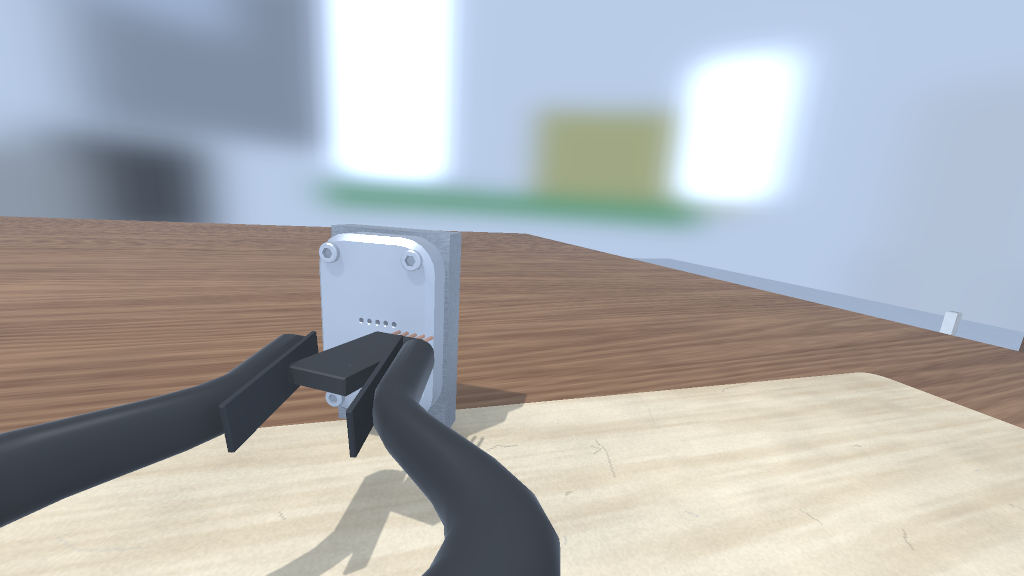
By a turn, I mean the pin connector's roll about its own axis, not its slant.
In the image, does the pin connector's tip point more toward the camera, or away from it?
Away
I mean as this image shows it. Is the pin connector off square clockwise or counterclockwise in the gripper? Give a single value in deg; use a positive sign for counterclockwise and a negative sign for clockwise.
-2
